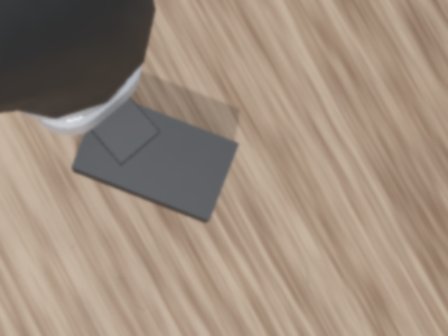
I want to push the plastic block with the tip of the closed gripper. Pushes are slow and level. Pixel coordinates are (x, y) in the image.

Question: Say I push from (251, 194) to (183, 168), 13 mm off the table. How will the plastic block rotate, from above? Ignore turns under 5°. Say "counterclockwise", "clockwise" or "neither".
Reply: neither

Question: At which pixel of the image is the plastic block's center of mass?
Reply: (154, 158)

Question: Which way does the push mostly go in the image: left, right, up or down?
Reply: left
